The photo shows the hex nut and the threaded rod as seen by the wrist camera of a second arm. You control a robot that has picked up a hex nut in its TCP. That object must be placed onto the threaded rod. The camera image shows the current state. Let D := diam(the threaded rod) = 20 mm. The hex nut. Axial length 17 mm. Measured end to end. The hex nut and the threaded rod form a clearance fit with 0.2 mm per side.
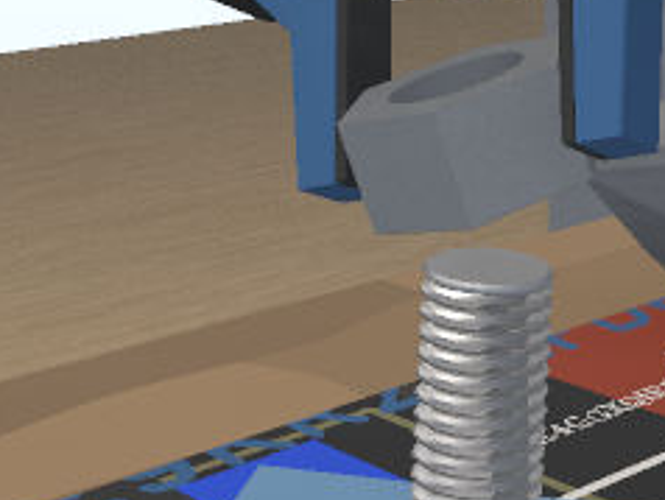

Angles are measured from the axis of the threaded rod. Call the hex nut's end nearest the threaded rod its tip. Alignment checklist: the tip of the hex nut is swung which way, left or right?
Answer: right

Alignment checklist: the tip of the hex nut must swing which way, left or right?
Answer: left

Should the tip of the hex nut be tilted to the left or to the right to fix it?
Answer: The tip should be tilted to the left.
